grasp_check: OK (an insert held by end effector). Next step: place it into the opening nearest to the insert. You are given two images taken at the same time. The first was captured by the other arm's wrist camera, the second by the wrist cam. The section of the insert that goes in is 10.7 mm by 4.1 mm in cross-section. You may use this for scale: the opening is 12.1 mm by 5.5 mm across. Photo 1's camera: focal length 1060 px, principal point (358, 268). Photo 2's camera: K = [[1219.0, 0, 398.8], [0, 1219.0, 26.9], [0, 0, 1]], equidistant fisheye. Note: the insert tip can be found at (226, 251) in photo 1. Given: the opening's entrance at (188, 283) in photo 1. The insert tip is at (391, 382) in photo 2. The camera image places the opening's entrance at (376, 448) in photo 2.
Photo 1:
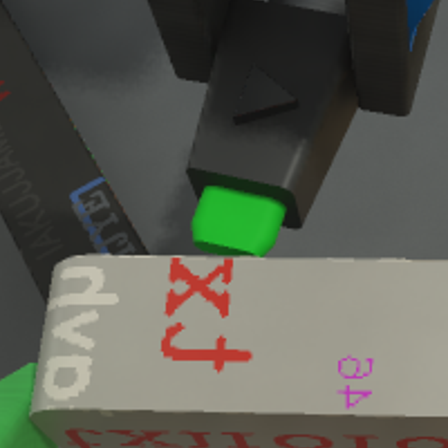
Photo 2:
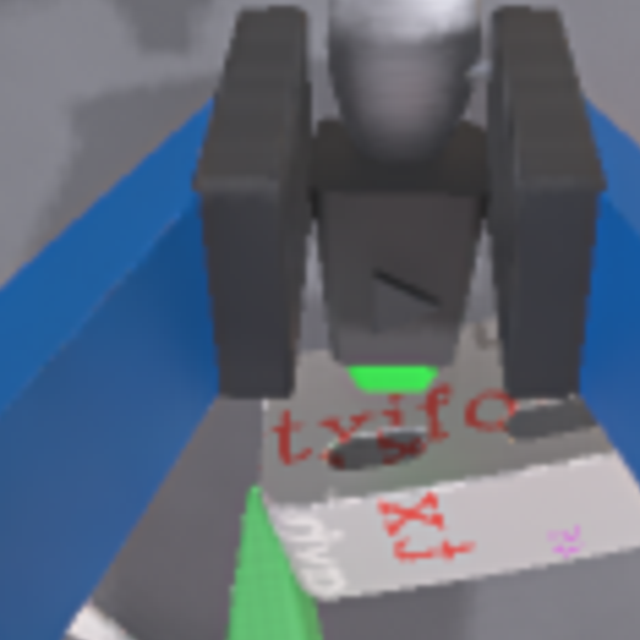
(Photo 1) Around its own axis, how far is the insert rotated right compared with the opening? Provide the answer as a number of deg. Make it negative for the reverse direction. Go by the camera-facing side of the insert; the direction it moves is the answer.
-2
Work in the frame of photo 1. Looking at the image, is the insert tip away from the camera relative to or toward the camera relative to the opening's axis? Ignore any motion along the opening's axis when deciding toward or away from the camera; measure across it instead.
Away
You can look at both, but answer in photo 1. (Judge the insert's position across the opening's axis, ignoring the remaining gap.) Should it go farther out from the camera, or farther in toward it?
Farther in toward the camera, 3.7 mm.
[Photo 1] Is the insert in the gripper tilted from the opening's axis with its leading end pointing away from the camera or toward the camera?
Away
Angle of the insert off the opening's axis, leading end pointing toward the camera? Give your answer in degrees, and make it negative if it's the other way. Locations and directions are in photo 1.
-3
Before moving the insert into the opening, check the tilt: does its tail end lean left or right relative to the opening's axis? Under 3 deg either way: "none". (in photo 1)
Right
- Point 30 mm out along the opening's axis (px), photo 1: (211, 65)
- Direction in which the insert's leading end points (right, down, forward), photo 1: [-0.27, 0.88, -0.39]
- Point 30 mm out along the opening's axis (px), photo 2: (314, 251)
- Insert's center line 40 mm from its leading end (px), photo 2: (402, 83)
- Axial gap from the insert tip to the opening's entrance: 6.1 mm
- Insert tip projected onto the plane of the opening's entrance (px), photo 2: (402, 418)
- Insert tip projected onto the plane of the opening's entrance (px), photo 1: (221, 298)
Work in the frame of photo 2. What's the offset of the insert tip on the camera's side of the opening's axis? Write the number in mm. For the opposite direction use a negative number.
-3.8
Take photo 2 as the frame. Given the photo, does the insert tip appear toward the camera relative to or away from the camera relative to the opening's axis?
Away
